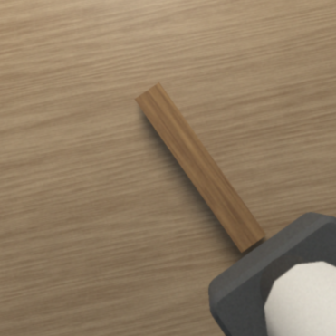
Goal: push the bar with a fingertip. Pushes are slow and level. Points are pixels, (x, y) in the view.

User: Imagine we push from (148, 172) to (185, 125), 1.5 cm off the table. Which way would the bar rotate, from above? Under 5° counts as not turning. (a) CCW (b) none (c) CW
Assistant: c
